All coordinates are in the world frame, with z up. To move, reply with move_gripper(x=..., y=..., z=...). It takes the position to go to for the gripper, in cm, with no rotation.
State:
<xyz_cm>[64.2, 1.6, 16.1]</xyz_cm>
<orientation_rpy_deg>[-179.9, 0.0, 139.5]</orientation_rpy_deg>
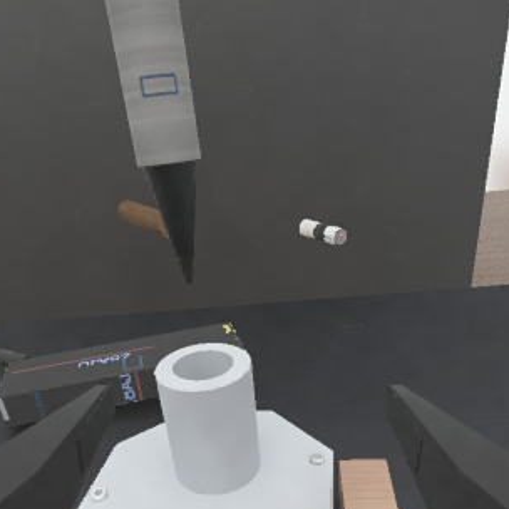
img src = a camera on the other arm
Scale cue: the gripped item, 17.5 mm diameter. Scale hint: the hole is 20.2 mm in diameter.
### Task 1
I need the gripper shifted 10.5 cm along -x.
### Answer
move_gripper(x=53.7, y=1.6, z=16.1)

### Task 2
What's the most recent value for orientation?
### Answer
[-179.9, 0.0, 139.5]

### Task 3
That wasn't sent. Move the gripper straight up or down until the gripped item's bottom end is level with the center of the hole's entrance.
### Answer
move_gripper(x=64.2, y=1.6, z=13.4)
